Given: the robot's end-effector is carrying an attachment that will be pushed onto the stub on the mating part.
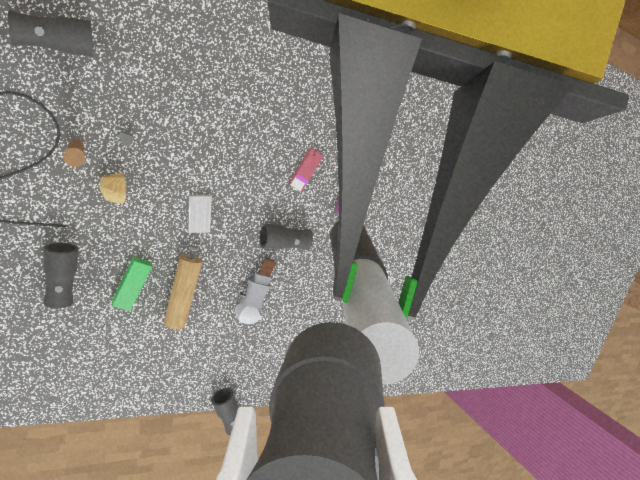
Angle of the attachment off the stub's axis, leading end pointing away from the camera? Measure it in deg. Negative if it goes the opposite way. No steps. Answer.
+4

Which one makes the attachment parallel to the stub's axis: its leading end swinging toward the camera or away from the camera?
Toward

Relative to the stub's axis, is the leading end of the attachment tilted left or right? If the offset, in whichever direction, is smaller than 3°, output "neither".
Right

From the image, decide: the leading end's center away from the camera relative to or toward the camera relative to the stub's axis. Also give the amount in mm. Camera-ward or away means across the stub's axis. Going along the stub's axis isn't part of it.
3.3 mm toward

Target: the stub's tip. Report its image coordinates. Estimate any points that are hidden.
(384, 353)

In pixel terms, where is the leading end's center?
(332, 367)

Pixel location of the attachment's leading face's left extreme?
(285, 374)

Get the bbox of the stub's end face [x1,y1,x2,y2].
[351, 322, 418, 384]

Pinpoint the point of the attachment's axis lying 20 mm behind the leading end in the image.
(326, 406)

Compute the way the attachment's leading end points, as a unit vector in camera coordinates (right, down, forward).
[0.10, -0.17, 0.98]

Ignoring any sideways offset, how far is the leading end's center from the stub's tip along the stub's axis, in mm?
8.4 mm

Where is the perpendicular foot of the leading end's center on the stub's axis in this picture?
(389, 368)

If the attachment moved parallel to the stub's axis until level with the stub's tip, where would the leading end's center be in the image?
(331, 353)
